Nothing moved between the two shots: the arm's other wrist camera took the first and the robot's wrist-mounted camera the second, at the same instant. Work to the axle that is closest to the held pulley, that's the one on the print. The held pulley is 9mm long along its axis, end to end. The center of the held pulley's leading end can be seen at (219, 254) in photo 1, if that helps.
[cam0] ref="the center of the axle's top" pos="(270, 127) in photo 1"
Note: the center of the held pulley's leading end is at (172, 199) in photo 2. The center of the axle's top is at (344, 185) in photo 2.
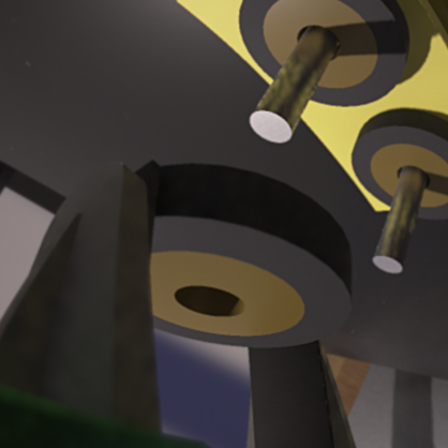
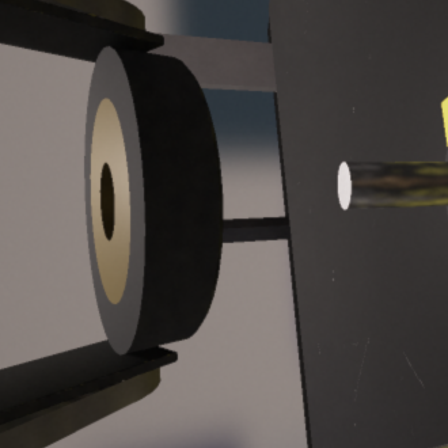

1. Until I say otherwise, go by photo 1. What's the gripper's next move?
Tilt the held pulley's back end 13.6 deg left and 15.8 deg away from the camera, pivoting on its leading end. Move the held pulley 3 mm left. Then slide it straight on.
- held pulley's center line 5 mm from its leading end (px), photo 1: (214, 280)
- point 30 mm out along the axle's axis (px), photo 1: (202, 251)
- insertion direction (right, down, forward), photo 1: [0.45, -0.88, 0.13]
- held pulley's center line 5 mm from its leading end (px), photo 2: (137, 200)
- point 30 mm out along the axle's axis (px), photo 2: (168, 189)
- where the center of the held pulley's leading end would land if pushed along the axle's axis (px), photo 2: (347, 194)
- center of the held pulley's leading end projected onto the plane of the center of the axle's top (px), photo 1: (284, 131)
